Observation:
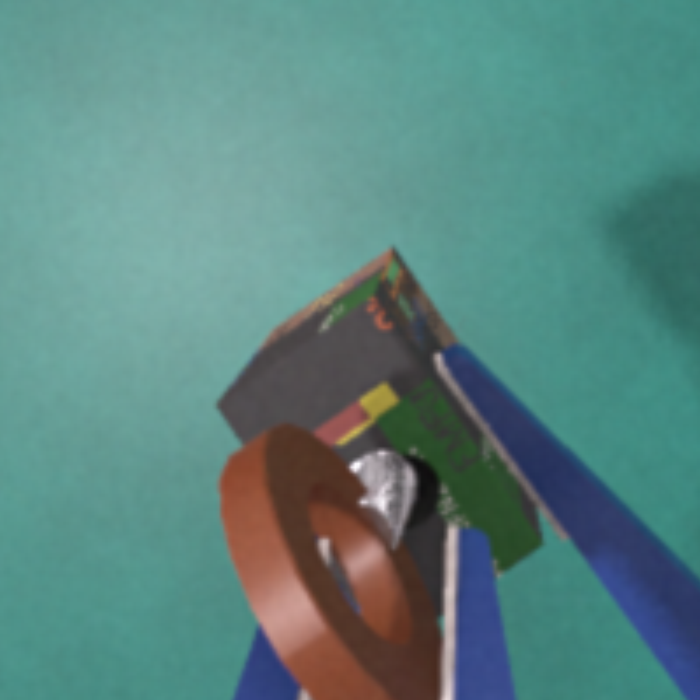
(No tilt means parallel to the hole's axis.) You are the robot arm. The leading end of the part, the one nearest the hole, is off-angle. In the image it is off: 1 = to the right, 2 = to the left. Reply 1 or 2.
1

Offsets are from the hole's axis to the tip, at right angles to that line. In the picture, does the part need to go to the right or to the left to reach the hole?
It needs to go to the right.

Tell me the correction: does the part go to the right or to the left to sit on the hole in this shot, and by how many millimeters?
To the right, 2.5 millimeters

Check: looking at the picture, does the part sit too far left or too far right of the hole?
Too far left
